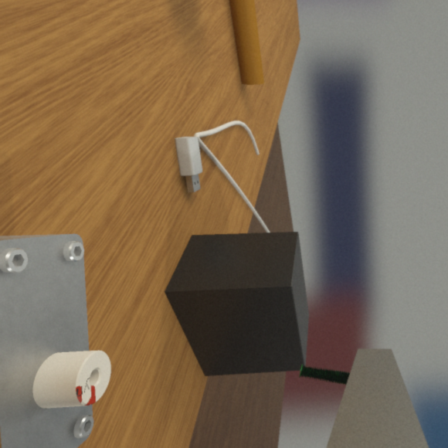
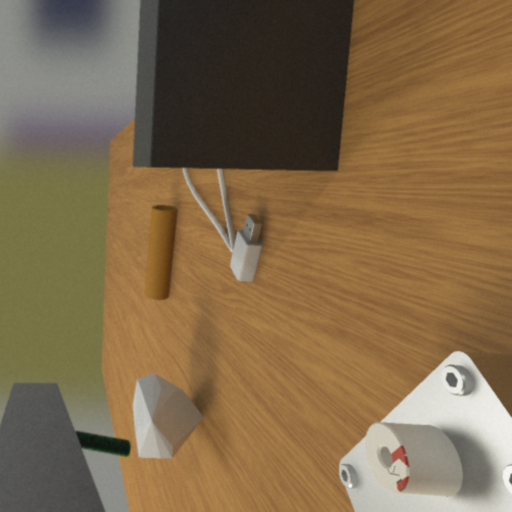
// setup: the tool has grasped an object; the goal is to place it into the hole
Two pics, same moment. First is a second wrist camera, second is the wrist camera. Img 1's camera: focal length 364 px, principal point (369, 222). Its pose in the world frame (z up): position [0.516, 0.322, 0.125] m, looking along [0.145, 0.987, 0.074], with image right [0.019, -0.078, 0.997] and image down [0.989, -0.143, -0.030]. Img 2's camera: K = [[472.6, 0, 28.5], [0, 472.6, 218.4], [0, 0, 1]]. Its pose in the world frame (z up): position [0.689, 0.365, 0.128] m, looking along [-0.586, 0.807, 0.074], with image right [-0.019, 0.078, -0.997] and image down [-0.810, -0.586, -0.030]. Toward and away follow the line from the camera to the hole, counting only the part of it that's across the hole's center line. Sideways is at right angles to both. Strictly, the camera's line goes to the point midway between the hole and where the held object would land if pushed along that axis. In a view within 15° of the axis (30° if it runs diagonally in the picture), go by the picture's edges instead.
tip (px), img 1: (300, 370)
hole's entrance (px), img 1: (95, 377)
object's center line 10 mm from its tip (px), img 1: (332, 376)
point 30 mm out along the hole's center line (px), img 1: (199, 371)
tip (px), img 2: (128, 448)
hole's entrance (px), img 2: (384, 456)
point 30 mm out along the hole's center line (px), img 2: (254, 447)
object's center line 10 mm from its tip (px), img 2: (88, 441)
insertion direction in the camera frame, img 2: [1.00, 0.03, -0.07]
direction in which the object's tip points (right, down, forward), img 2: [0.98, 0.21, 0.07]
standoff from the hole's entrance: 60.4 mm
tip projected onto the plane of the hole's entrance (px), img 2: (391, 465)
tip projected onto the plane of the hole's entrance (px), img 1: (90, 383)

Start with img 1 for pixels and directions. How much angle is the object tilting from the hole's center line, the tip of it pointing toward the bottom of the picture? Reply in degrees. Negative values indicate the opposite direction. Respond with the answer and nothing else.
-12

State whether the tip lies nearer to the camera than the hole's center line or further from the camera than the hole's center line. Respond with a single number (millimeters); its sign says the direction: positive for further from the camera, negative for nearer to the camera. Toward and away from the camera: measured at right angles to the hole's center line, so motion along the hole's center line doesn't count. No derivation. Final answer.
-1.9

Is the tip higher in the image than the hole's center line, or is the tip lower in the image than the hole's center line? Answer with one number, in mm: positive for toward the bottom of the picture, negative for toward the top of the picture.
1.6

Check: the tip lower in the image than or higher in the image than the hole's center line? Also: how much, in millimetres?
lower, 1.6 mm

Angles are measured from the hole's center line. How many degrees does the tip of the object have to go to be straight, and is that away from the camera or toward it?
6°, away from the camera

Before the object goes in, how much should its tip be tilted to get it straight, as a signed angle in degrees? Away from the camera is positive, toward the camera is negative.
+6°
